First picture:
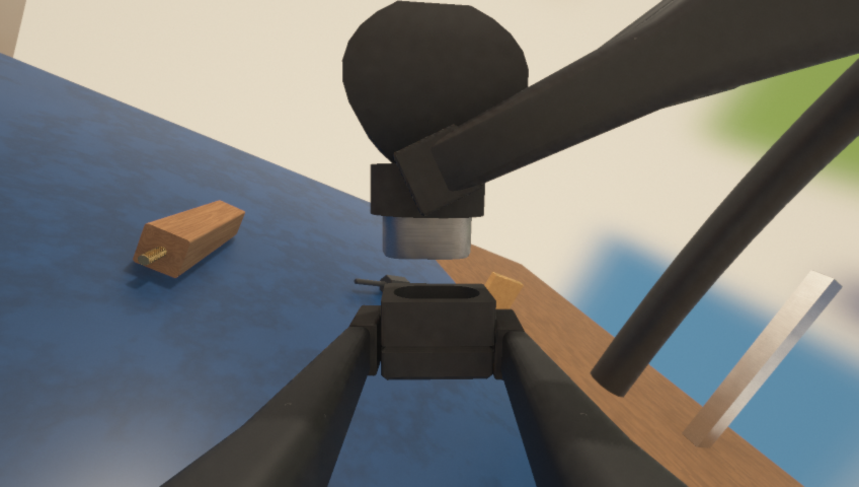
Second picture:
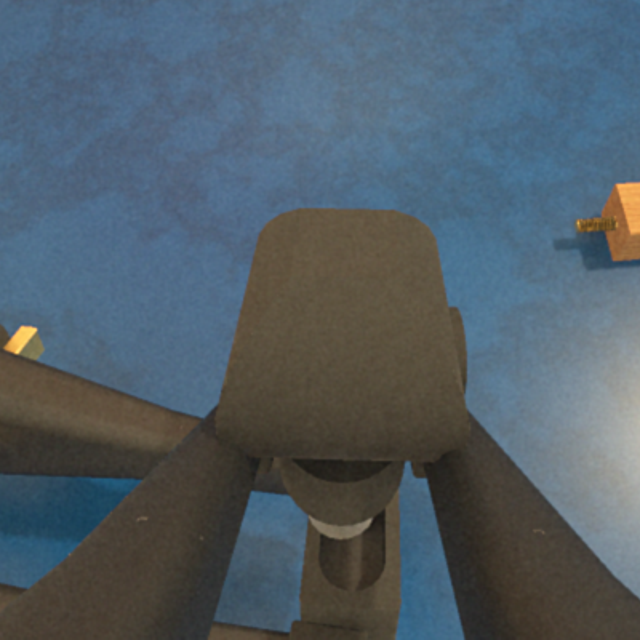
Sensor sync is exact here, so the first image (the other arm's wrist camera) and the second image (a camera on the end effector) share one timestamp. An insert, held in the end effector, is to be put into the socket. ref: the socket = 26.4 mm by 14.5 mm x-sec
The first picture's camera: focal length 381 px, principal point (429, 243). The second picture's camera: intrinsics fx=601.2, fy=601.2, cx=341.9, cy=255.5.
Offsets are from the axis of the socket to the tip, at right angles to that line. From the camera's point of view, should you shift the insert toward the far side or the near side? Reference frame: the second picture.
The near side
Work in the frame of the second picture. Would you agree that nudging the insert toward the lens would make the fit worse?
No
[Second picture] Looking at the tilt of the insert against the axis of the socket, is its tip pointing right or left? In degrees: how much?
0°
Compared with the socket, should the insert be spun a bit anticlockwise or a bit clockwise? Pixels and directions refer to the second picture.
clockwise
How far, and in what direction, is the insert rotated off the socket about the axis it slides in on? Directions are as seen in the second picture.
2 degrees counterclockwise
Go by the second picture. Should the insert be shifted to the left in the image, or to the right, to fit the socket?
It should be shifted to the right.
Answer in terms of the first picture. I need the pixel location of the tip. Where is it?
(426, 255)
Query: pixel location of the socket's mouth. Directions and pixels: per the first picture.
(436, 292)
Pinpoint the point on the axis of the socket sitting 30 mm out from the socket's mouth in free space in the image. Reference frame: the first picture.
(438, 192)
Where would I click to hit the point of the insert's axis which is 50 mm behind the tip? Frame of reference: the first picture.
(430, 74)
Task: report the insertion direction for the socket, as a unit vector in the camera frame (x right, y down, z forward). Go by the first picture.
[-0.02, 0.99, 0.15]
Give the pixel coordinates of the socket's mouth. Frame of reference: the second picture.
(353, 530)
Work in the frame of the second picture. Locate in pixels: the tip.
(341, 484)
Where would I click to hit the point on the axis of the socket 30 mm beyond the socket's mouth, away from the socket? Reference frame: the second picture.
(357, 446)
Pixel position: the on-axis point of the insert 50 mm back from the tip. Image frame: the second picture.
(345, 311)
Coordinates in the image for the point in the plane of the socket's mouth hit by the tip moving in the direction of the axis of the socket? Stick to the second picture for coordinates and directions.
(340, 514)
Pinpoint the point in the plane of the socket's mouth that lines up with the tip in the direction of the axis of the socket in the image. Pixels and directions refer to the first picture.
(425, 294)
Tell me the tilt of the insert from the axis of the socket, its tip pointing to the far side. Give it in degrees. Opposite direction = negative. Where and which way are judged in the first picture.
0
